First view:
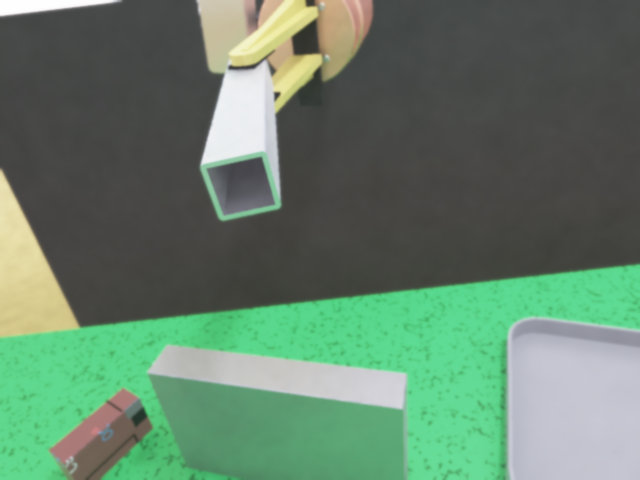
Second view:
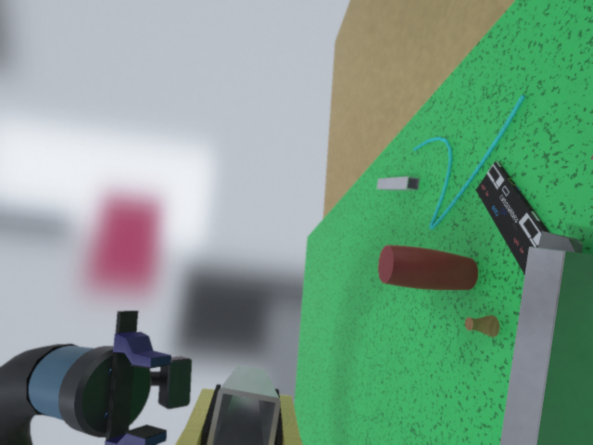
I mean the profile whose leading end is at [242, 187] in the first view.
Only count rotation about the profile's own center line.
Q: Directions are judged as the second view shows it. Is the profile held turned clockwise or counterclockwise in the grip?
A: Clockwise
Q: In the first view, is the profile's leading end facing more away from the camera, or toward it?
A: Toward
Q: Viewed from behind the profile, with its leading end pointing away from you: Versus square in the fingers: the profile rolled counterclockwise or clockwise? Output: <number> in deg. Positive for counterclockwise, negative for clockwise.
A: -5
